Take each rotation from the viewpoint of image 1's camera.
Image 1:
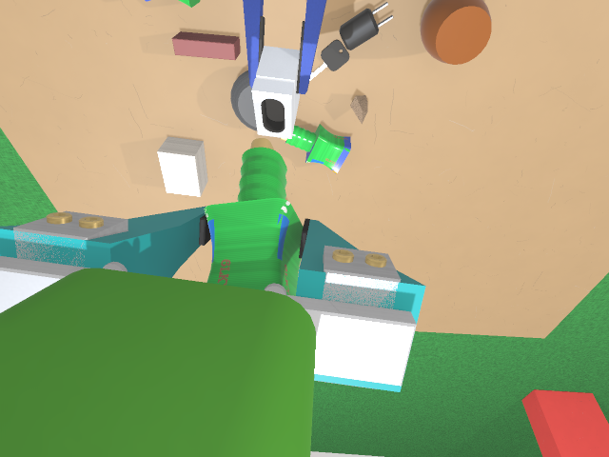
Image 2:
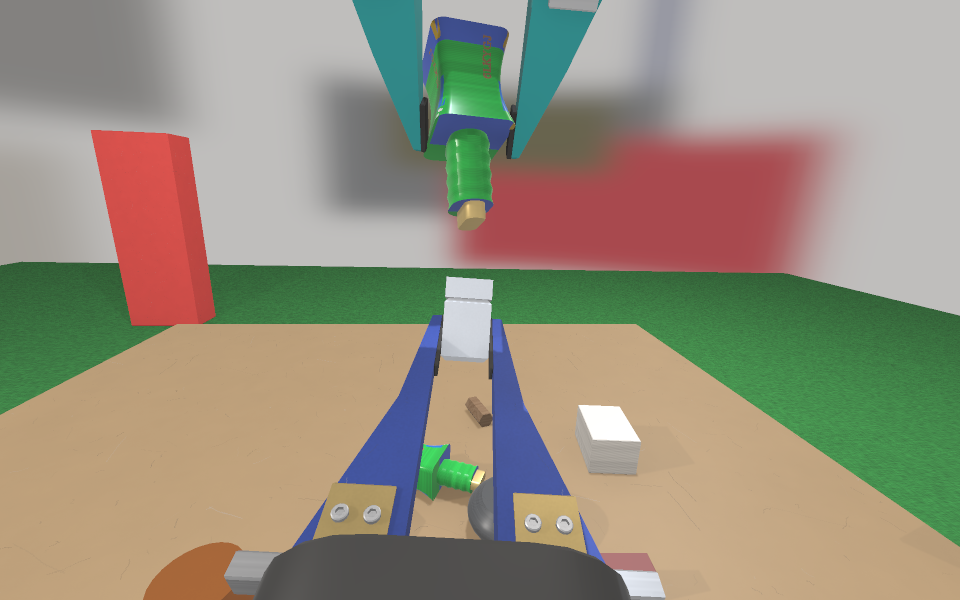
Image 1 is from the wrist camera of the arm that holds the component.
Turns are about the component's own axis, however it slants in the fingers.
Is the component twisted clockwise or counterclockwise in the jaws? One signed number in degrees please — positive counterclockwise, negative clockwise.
+15
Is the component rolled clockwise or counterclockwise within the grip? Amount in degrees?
15° counterclockwise
